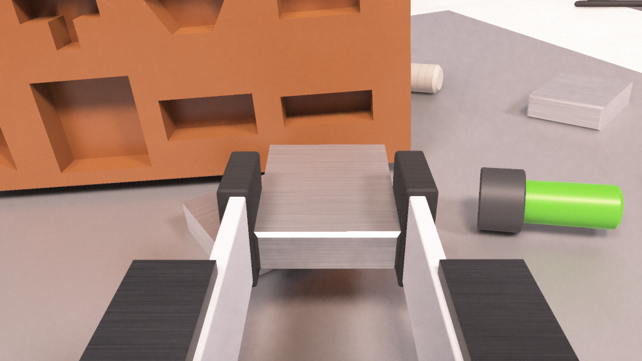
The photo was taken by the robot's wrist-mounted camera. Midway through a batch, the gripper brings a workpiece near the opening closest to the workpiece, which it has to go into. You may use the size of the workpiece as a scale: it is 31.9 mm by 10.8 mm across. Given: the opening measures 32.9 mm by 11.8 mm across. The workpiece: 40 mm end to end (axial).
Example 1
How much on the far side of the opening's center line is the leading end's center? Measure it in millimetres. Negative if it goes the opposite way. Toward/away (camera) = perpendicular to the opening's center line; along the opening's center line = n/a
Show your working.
Leading end at [327, 159], opening at [327, 108]
Gap along the axis ≈ 44.9 mm
Pushed straight in, it lands at [327, 105]
Its miss has a component of 3.3 px to the near side
Scale that way ≈ 2.62 px/mm
Offset = 3.3 / 2.62 = 1.3 mm
Answer: -1.3
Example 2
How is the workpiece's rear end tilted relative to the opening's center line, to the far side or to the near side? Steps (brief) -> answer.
If it were straight, the workpiece would be seen about 26° from end-on
It's seen about 31° from end-on
Its rear end leans 31 - 26 = 5° to the far side, so its leading end points to the near side
Answer: Far side
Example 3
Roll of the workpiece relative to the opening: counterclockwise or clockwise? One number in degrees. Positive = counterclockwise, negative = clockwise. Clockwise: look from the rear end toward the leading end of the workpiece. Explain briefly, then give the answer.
Across its leading end, its midline runs from [274, 159] to [380, 159]
Matched to the opening, that would run from [274, 163] to [380, 156]
So it's rolled about 4° clockwise
Answer: -4
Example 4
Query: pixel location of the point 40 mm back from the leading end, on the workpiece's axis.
[327, 252]
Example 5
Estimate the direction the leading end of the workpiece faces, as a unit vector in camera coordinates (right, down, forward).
[0.01, -0.55, 0.84]
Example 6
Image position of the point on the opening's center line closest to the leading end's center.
[327, 163]
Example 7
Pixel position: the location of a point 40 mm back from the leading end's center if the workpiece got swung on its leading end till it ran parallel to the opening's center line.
[327, 239]
